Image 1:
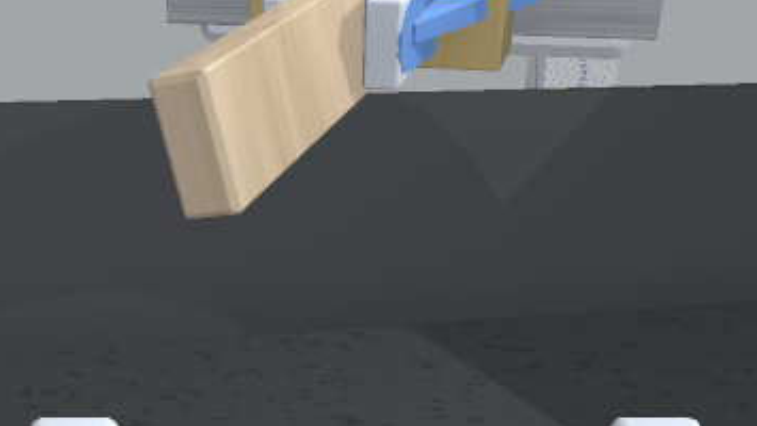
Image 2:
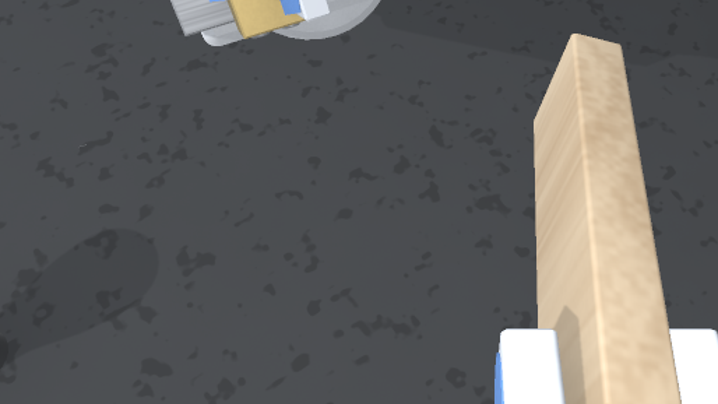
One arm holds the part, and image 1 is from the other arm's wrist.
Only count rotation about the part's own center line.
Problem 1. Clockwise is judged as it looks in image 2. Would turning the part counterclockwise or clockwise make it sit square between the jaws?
Counterclockwise
